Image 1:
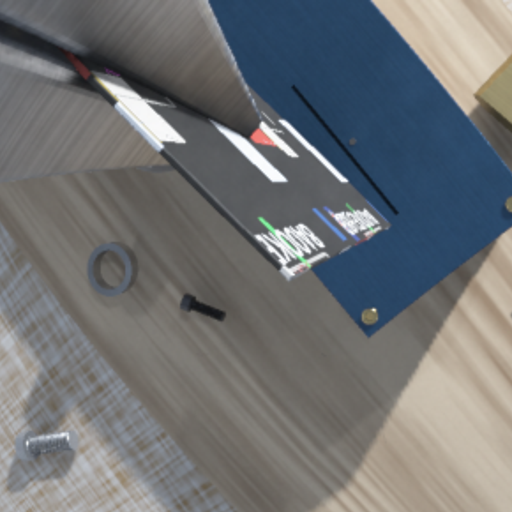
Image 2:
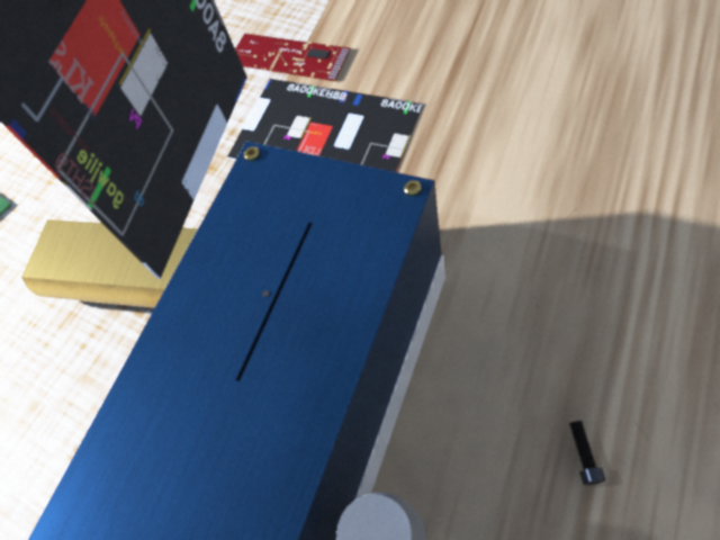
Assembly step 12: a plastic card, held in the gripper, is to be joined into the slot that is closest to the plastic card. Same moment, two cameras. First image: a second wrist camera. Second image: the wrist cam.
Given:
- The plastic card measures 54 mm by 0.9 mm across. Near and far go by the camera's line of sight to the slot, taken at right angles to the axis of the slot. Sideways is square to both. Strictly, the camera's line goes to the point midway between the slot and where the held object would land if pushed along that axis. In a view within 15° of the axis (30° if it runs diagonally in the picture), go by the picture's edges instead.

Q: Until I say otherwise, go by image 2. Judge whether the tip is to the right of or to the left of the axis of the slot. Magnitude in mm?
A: 2.5 mm right
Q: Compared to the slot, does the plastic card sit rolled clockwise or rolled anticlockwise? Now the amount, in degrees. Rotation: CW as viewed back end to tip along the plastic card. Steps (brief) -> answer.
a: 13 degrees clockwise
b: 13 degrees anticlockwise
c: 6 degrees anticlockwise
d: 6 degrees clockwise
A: Across its tip, its midline runs from [161, 272] to [244, 82]
Matched to the slot, that would run from [150, 270] to [255, 83]
So it's rolled about 6° anticlockwise
Answer: c
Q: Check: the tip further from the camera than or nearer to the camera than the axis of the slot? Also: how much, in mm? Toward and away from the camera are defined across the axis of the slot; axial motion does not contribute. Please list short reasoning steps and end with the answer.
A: Tip at [206, 170], slot at [276, 297]
Gap along the axis ≈ 58.5 mm
Pushed straight in, it lands at [279, 287]
Its miss has a component of 6.4 px further from the camera
Scale that way ≈ 2.86 px/mm
Offset = 6.4 / 2.86 = 2.2 mm
Answer: 2.2 mm further
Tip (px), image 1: [308, 145]
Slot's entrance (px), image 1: [344, 148]
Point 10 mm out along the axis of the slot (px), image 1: [338, 147]
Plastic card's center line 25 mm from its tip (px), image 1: [277, 139]
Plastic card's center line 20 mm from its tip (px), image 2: [166, 106]
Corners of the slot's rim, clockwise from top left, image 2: [307, 224], [311, 225], [240, 378], [236, 377]
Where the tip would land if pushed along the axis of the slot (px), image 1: [351, 156]
